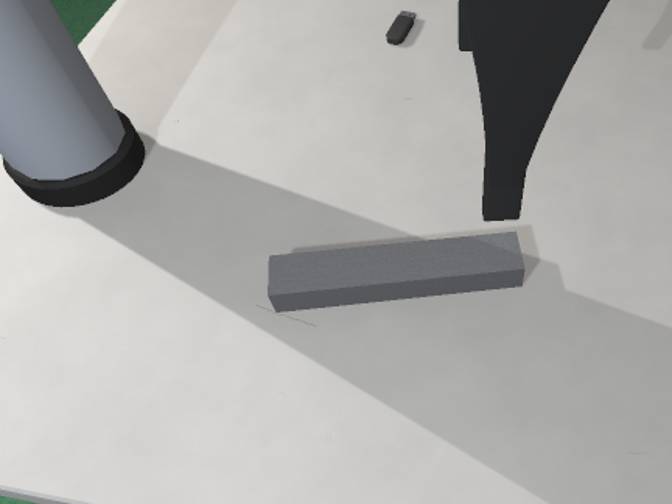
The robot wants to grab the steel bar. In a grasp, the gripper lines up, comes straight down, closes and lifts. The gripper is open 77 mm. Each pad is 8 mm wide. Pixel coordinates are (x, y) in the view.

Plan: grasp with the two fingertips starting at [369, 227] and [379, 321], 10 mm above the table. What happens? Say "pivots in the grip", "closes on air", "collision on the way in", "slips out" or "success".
success
